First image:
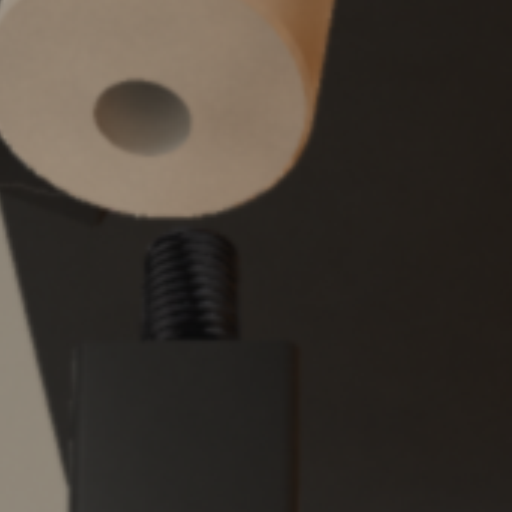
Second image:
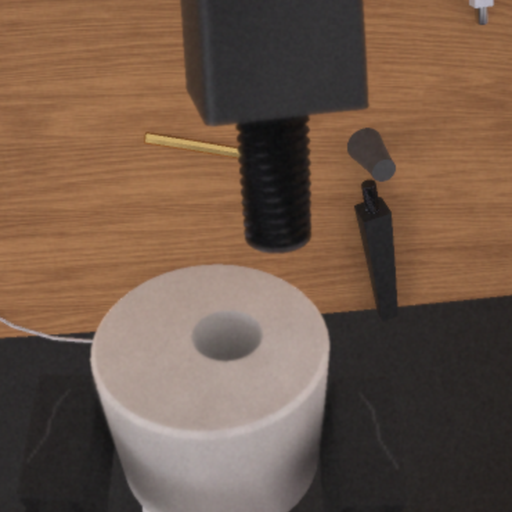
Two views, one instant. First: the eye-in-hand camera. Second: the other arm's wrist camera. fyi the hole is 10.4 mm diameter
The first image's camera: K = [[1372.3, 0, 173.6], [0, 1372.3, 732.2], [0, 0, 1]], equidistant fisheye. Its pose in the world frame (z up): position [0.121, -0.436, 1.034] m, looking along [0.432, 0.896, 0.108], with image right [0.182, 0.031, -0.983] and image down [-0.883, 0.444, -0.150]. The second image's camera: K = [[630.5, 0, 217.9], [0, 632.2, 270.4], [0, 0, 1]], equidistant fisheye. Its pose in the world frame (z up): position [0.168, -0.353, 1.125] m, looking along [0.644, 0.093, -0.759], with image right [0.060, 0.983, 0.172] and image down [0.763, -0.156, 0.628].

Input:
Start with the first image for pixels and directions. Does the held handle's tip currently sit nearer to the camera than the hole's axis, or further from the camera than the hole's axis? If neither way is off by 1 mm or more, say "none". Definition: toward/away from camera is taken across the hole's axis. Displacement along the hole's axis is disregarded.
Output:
Further

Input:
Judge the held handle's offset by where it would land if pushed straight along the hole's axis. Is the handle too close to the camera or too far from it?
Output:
Too far

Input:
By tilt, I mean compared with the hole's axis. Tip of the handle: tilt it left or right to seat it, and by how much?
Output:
Right by 8°

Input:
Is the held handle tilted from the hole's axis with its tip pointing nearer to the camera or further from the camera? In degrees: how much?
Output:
2° further

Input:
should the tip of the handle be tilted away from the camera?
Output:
no
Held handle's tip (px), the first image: x=191, y=257
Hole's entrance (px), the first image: x=142, y=118
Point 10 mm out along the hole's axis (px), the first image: x=123, y=178
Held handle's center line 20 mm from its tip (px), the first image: x=189, y=402
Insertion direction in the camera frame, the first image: [0.17, -0.89, 0.43]
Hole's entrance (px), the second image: x=227, y=334
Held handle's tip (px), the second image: x=278, y=237
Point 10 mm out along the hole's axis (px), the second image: x=223, y=282
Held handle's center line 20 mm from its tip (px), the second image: x=271, y=104
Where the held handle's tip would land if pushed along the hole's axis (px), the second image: x=278, y=294
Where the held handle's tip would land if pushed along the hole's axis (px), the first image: x=208, y=190

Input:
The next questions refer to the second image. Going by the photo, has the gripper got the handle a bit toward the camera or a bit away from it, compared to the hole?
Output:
A bit away from the camera, 8 mm.

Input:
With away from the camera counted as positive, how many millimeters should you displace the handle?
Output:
-8 mm
